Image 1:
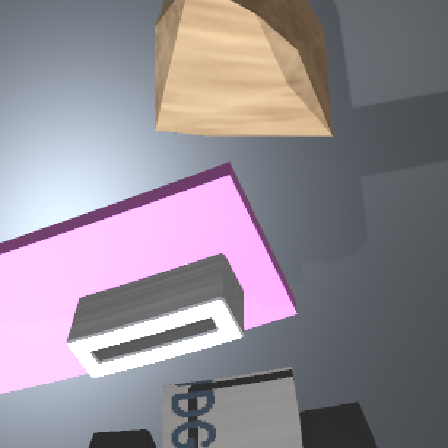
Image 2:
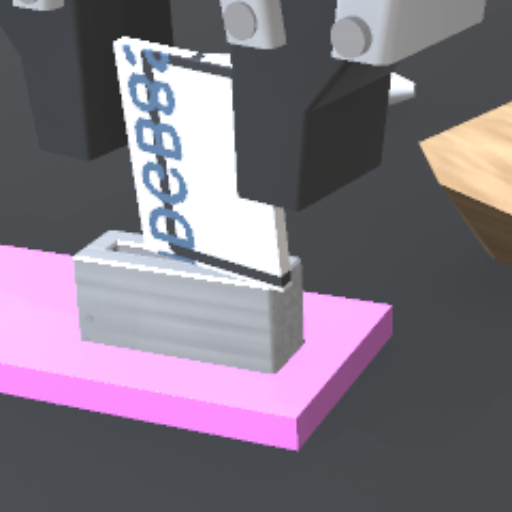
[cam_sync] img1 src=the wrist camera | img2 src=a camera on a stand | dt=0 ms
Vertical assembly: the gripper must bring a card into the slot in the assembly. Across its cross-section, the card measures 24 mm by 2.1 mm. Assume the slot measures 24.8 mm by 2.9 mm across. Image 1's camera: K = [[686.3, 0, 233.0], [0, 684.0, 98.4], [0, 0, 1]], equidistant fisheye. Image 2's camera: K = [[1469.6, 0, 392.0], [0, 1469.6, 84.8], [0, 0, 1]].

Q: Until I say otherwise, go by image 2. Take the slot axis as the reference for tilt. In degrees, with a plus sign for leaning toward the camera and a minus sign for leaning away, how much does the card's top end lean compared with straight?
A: +7°
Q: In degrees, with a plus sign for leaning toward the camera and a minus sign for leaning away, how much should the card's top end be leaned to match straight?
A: -7°
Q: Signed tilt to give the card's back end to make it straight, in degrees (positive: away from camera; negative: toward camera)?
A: +7°
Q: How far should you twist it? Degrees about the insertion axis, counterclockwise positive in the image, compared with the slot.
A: +12
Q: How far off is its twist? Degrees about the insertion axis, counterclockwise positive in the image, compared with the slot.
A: -12
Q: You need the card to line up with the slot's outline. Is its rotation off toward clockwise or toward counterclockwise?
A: It's off toward clockwise.
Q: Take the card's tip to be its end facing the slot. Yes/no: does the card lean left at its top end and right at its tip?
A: yes
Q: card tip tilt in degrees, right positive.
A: 4
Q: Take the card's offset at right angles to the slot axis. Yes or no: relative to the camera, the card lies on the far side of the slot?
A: No
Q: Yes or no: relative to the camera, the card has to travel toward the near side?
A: No
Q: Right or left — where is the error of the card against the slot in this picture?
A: Right
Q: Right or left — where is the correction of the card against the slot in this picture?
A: Left
